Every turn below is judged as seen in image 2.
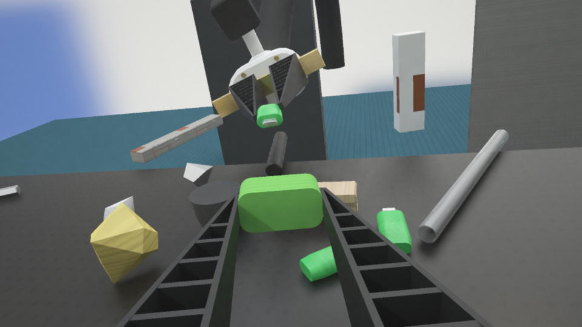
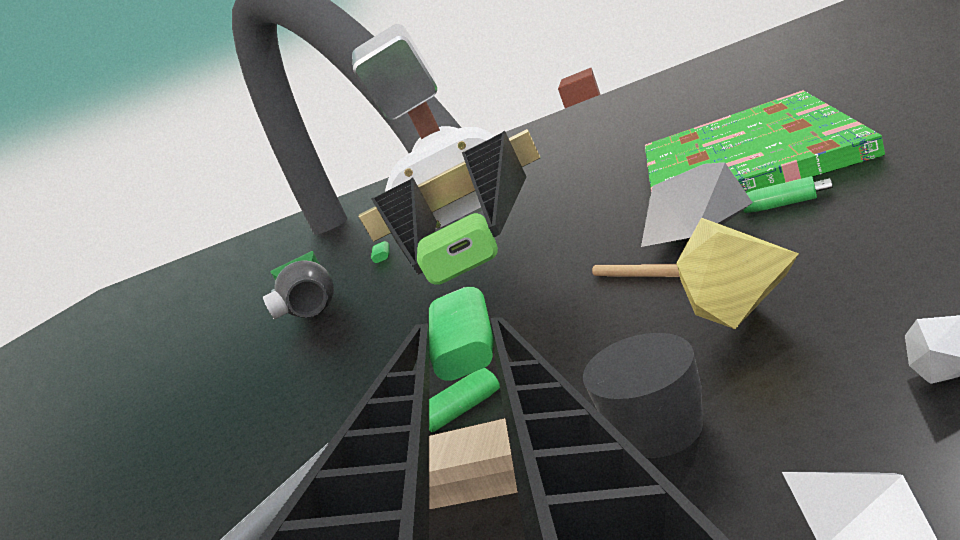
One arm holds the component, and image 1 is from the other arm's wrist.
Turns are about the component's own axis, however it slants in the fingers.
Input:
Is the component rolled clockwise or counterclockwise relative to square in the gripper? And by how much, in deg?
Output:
counterclockwise, 18 deg

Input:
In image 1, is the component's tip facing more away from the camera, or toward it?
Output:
toward
